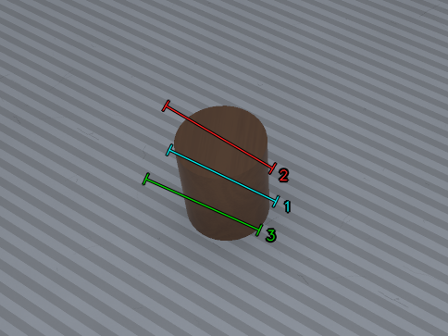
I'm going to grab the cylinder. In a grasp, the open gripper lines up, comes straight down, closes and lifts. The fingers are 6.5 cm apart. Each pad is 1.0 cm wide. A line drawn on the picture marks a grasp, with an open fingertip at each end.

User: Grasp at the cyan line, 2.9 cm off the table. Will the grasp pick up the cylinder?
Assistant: Yes.
